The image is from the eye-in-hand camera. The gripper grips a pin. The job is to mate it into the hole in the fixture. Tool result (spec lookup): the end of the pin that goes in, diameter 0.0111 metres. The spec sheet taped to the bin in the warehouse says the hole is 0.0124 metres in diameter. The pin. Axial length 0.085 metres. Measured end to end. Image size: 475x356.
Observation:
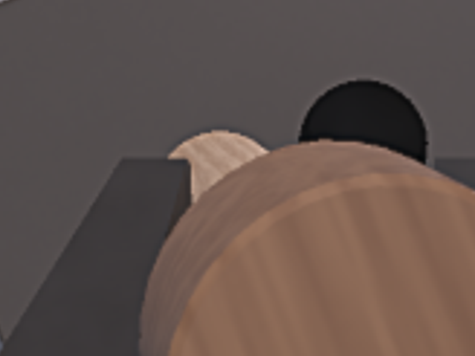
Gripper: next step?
Tilt the pin's rear end 11° to the left, pivoting on its leading end. Shift the pin 11.7 mm to the right and 2.0 mm toward the top of the picture. Then slide it straight in.

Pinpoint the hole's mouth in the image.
[363, 145]

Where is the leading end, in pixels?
[218, 197]

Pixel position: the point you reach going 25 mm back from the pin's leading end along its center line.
[249, 235]

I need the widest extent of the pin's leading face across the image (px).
134

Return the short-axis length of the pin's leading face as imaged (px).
128

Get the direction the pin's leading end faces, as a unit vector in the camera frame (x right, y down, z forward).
[-0.19, 0.13, 0.97]

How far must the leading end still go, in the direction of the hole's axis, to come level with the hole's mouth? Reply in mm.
Unclear from nearly end-on: roughly 13 to 34 mm. A side view would help.

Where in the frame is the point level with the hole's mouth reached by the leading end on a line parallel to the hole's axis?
[239, 166]
